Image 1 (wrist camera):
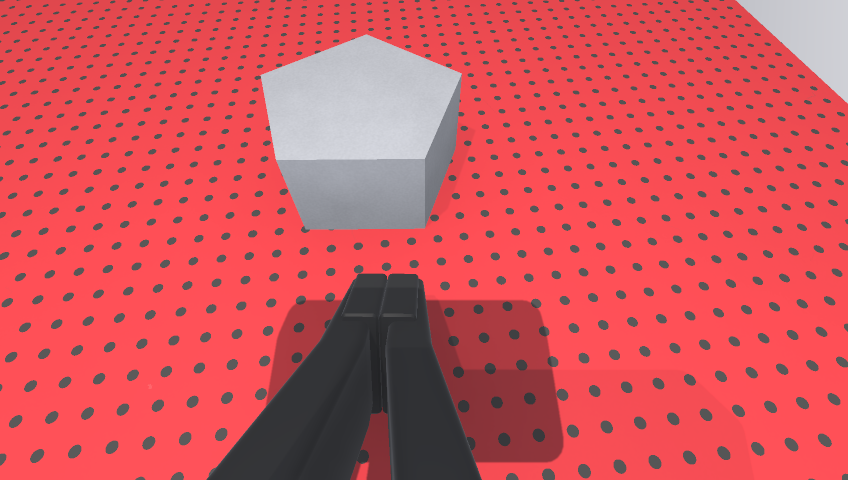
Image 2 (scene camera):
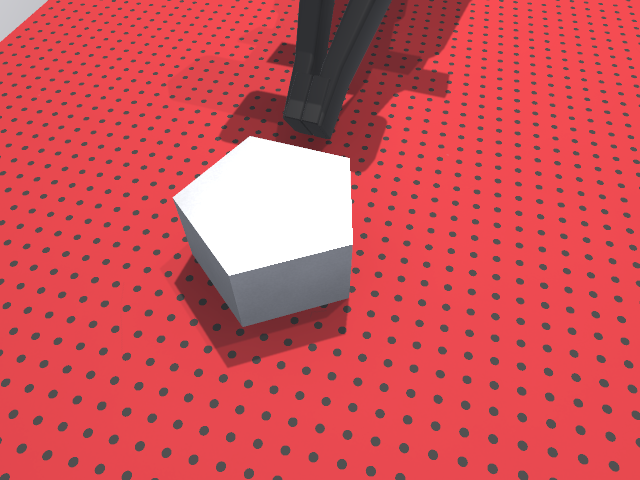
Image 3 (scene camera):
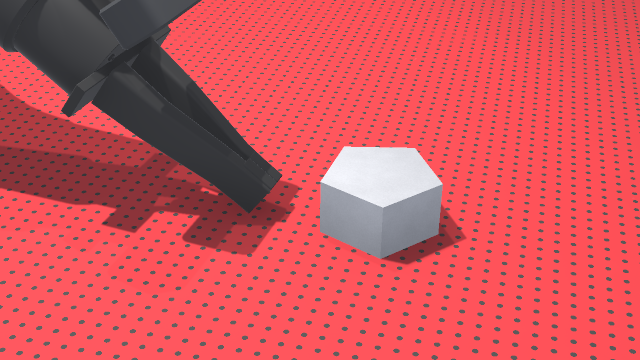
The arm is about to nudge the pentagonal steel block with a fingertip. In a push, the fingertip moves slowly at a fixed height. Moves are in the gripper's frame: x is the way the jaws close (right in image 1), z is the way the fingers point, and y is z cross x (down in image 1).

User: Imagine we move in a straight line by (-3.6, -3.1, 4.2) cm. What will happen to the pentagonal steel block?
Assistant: It slides, and turns clockwise by about 35° (seen from above).
